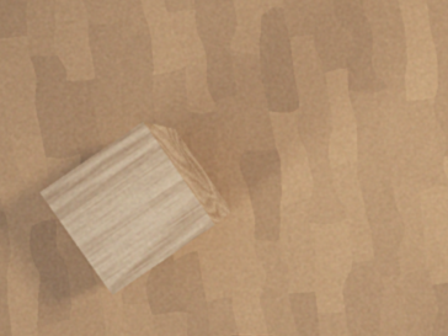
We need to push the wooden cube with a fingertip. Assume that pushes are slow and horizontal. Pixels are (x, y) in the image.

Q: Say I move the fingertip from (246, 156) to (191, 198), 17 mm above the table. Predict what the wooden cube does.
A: It slides, and turns clockwise by about 20° (seen from above).
